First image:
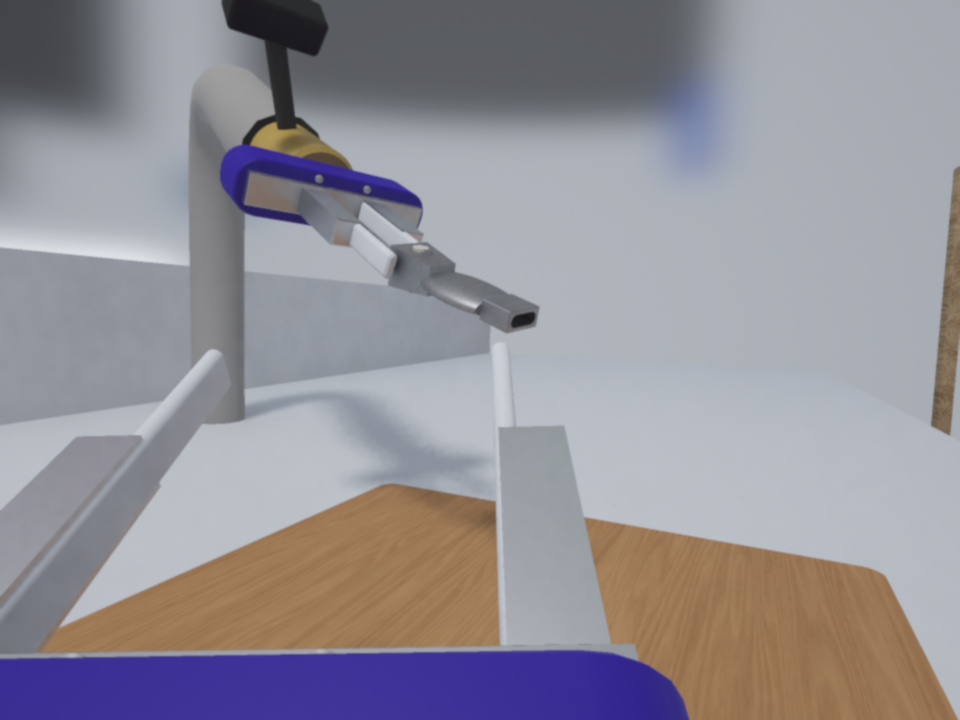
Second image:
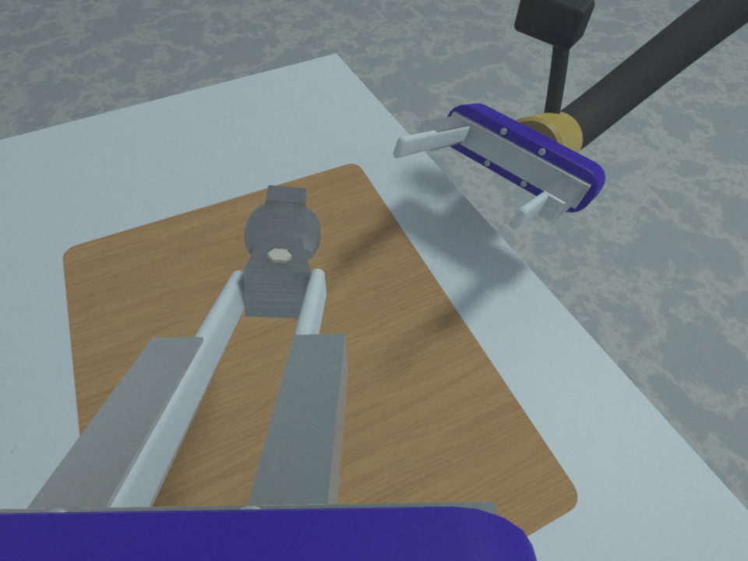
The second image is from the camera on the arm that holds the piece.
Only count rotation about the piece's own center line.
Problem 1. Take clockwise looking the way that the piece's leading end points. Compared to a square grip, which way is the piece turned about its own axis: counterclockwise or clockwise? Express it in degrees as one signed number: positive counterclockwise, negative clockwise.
-10
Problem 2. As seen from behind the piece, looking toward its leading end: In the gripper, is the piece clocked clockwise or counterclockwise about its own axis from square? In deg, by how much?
clockwise, 10 degrees
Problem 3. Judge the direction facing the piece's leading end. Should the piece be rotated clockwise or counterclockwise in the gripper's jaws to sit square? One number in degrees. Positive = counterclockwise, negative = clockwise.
-10
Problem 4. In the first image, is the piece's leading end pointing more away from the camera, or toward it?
toward
